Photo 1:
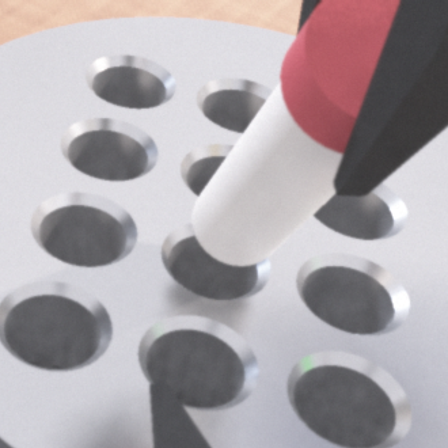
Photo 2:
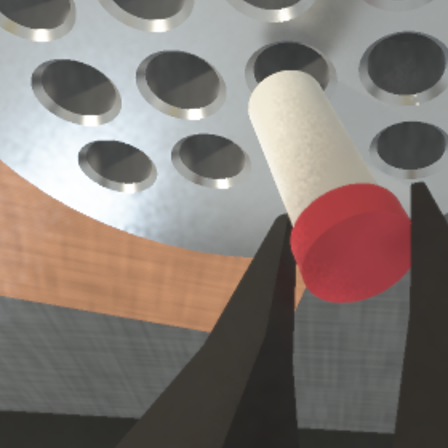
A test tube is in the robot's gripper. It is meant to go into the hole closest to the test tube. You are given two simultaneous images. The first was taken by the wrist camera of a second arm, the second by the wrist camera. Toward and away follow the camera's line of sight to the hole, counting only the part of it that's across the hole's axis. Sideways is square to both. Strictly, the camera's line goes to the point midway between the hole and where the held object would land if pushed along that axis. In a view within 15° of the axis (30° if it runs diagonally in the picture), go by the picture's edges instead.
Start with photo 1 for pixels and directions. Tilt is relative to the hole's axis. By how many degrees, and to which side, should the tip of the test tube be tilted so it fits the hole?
10° to the right

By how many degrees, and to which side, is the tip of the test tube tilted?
10° to the left

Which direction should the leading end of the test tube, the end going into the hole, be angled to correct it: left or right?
right

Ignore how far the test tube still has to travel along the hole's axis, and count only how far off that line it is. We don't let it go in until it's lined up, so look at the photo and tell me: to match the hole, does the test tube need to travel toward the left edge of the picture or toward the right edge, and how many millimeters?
Toward the left edge, 1.1 mm

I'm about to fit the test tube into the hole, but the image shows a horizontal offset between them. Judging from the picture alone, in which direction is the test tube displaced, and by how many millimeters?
Right, 1.1 mm.

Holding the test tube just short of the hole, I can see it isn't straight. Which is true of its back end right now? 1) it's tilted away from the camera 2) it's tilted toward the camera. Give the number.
2

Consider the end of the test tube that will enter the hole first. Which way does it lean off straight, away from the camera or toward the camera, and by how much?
Away from the camera, 21°
